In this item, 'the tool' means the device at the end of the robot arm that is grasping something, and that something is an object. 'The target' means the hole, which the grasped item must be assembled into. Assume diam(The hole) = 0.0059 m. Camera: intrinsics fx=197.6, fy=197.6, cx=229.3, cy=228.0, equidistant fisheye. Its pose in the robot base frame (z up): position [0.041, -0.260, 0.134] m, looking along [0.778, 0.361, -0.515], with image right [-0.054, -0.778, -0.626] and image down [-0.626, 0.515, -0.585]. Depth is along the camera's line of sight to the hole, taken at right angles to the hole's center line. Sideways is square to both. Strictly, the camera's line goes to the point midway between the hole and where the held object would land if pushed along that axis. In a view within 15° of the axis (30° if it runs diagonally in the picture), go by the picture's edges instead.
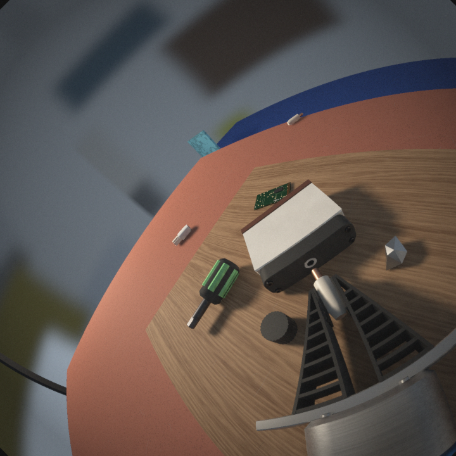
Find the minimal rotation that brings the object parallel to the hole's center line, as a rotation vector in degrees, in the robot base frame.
[0, 2, 0]
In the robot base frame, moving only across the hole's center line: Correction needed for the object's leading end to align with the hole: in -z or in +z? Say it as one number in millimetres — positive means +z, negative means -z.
-1
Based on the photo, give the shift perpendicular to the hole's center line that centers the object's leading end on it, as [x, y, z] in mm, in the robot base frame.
[0.0, 0.0, -1.1]
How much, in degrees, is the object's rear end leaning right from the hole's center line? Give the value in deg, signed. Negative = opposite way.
1
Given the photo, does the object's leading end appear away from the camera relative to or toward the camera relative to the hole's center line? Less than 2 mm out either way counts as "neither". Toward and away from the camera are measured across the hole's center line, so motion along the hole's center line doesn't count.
neither
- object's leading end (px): (314, 269)
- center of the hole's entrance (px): (310, 263)
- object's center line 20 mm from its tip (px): (327, 291)
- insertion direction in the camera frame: [-0.14, -0.57, 0.81]
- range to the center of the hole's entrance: 14.8 cm
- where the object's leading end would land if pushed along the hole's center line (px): (310, 262)
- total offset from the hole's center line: 1 mm
